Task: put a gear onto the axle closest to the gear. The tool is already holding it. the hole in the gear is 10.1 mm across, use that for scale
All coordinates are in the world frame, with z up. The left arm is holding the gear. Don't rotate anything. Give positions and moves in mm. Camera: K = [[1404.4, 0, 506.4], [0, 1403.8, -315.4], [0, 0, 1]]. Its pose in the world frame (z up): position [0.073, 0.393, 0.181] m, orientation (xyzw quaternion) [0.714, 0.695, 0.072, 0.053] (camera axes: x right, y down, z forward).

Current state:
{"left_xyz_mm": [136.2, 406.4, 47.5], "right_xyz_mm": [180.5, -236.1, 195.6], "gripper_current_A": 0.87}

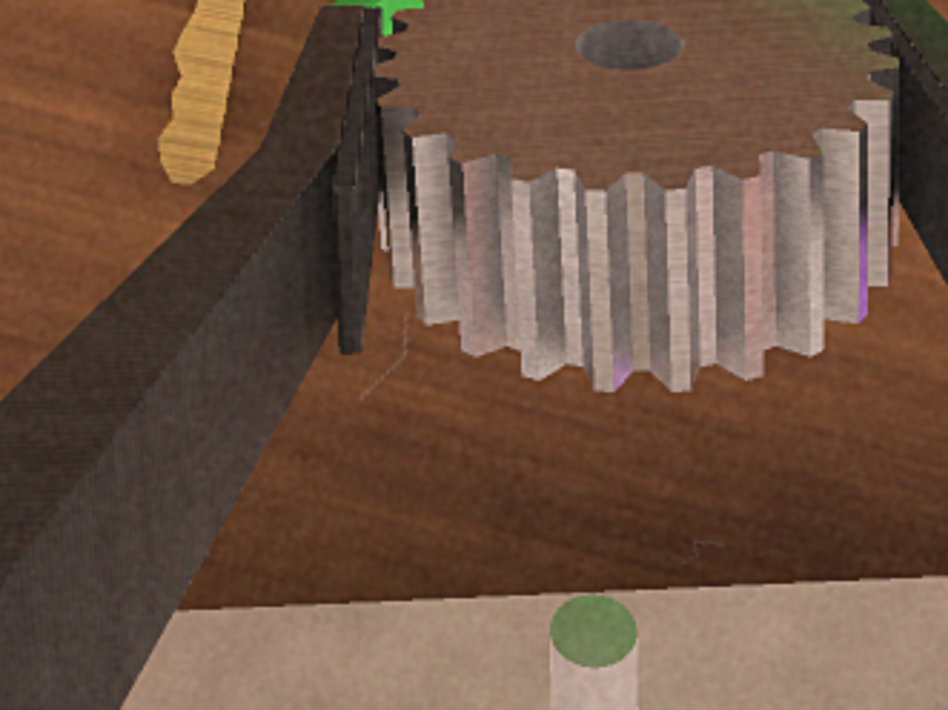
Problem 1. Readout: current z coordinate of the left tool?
47.5 mm
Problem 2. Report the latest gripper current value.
0.87 A
